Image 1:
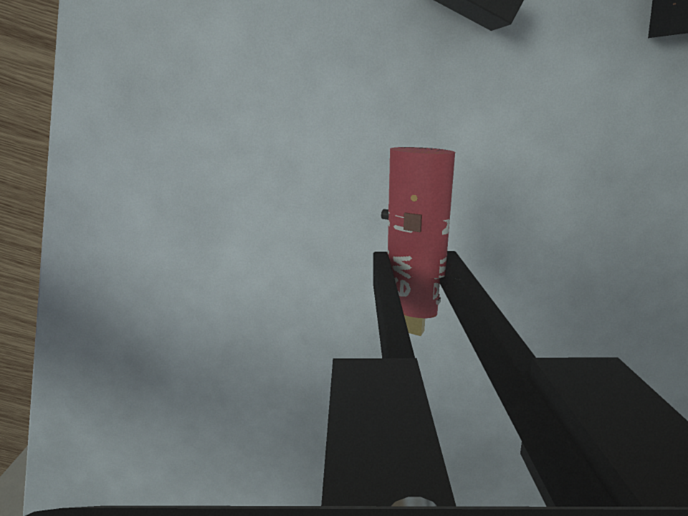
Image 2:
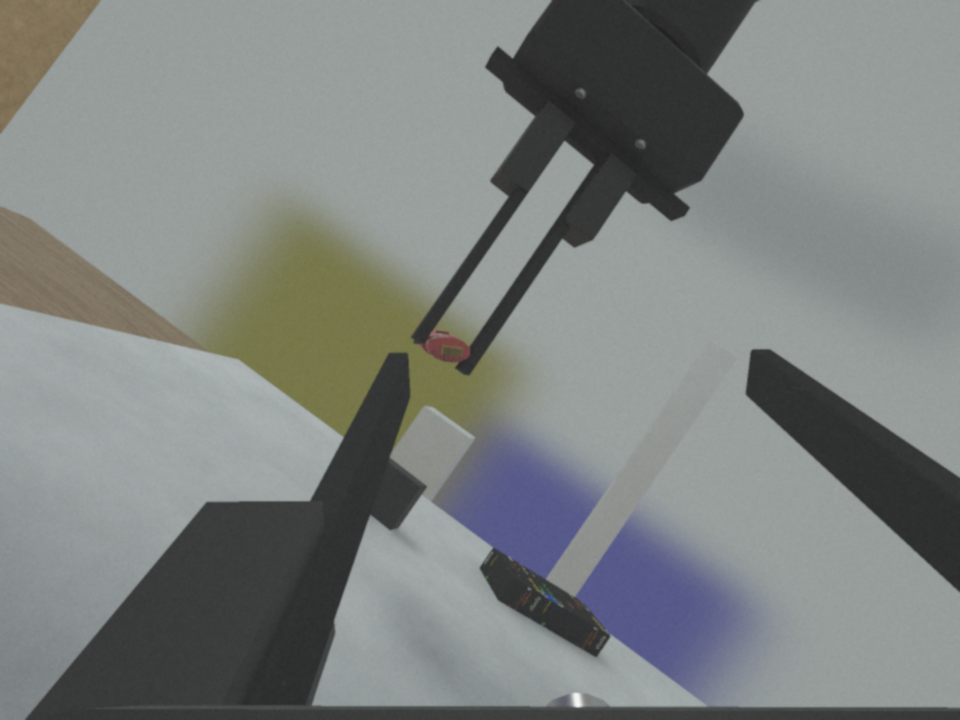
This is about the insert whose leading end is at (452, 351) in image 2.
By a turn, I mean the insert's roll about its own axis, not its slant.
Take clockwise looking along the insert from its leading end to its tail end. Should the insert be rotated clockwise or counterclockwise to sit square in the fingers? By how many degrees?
clockwise, 27°
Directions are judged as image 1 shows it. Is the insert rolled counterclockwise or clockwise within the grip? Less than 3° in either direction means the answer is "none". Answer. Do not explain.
clockwise
